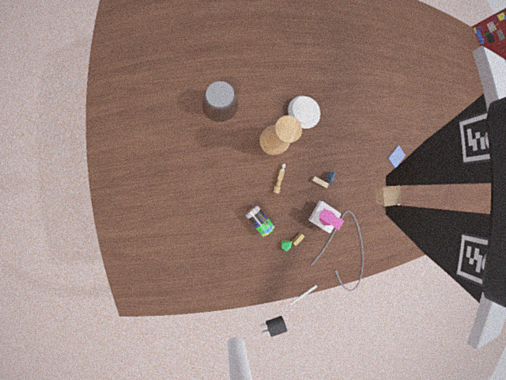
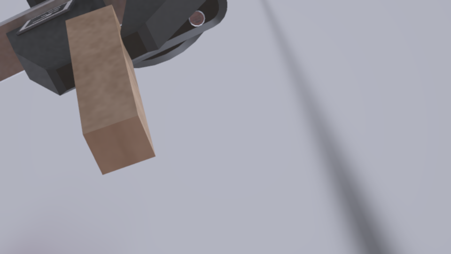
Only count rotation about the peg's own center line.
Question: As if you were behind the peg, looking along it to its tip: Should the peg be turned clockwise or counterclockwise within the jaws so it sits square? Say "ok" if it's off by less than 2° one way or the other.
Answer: clockwise
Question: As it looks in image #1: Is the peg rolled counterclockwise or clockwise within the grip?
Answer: counterclockwise
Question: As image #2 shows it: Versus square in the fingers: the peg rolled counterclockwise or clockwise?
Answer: clockwise
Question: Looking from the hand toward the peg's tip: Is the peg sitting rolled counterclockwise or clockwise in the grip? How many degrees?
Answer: counterclockwise, 7.2°
